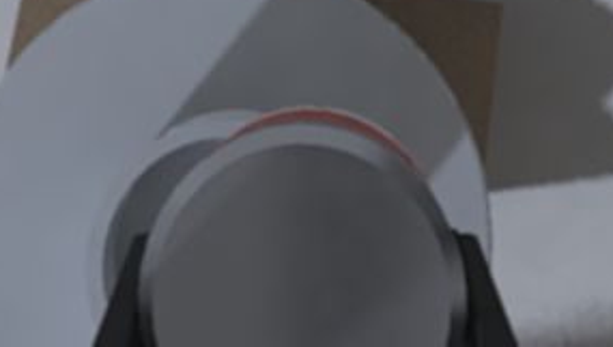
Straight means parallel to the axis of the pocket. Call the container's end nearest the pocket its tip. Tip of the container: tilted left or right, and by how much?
Right by 2°
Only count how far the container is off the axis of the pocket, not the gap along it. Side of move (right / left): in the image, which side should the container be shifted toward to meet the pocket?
Left
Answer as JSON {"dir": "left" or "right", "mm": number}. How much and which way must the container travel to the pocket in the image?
{"dir": "left", "mm": 14.4}
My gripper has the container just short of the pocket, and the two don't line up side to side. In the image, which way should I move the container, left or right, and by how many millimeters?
Left, 14.4 mm
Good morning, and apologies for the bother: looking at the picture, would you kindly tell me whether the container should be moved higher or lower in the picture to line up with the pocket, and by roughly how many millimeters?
Lower, by 7.0 mm
